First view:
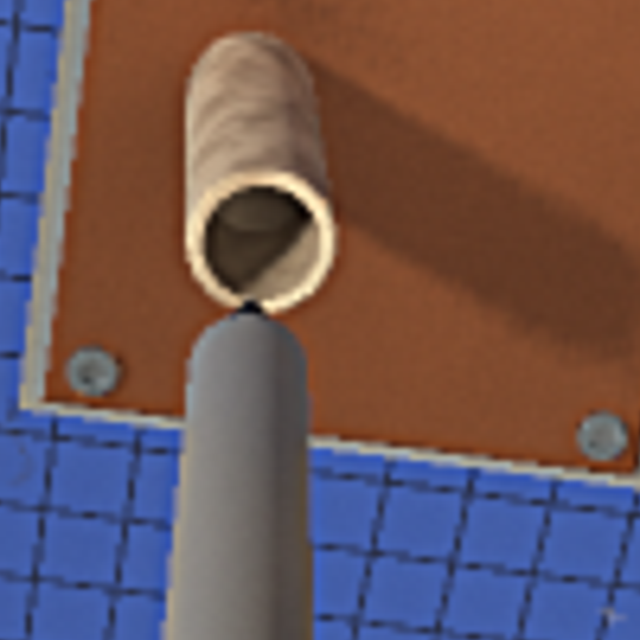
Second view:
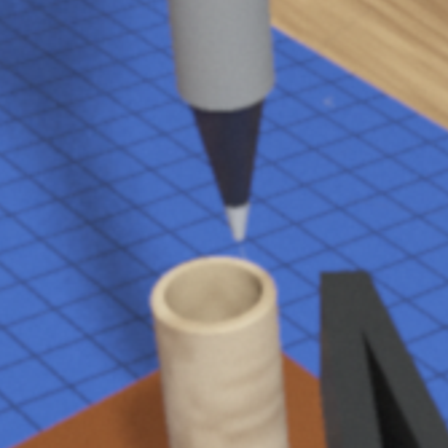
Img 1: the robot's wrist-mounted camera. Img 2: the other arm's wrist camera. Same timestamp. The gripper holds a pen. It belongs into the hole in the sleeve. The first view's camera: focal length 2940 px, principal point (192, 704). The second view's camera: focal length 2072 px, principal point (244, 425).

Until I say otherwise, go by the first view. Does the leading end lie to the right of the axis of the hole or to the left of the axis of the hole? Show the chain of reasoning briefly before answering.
Leading end at (251, 301), hole at (261, 243)
Gap along the axis ≈ 6.3 mm
Pushed straight in, it lands at (249, 280)
Its miss has a component of 14.4 px to the left
Scale that way ≈ 10.25 px/mm
Offset = 14.4 / 10.25 = 1.4 mm
Answer: Left

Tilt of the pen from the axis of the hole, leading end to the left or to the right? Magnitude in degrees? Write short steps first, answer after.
Leading end at (251, 301)
50 mm back along its center line: (244, 485)
If it were straight, that would be at (263, 499)
The difference has a component of 17.9 px to the left
At about 12.4 px/mm, that's 17.9 / 12.4 = 1.4 mm
Its rear end leans asin(1.4 / 50) = 2° that way, so its leading end points to the right
Answer: Right, 2°

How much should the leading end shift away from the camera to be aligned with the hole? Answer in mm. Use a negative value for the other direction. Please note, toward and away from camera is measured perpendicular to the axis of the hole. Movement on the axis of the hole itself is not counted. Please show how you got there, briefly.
The first view: leading end at (251, 301), hole at (261, 243)
The second view: leading end at (239, 237), hole at (213, 292)
Let g be the gap along the axis, d the offset away from the first view's camera, and s the offset to the right in the first view
s ≈ -1.4 mm
In the first view it looks 5.4 mm out along the axis: 0.3 g + 0.95 d + 0.01 s = 5.4
In the second view it looks 6.0 mm out along the axis: 0.8 g + 0.42 d + 0.42 s = 6.0
Solving: g = 6.3 mm, d = 3.7 mm
Answer: -3.7

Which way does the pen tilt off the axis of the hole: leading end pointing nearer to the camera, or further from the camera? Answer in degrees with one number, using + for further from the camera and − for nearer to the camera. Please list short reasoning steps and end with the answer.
Leading end at (251, 301)
50 mm back along its center line: (244, 485)
If it were straight, that would be at (263, 499)
The difference has a component of 15.1 px nearer to the camera
At about 11.49 px/mm, that's 15.1 / 11.49 = 1.3 mm
Its rear end leans asin(1.3 / 50) = 1° that way, so its leading end points further from the camera
Answer: 1
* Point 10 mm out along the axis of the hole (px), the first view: (264, 275)
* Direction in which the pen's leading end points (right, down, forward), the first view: [0.03, -0.42, 0.91]
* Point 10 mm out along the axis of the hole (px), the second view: (206, 221)
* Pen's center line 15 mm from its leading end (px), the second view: (229, 129)
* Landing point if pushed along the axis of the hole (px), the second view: (242, 280)

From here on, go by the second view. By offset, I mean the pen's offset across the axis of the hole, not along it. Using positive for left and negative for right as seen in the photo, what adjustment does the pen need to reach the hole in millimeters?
+3.6 mm

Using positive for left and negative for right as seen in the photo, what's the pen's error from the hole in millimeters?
-3.6 mm
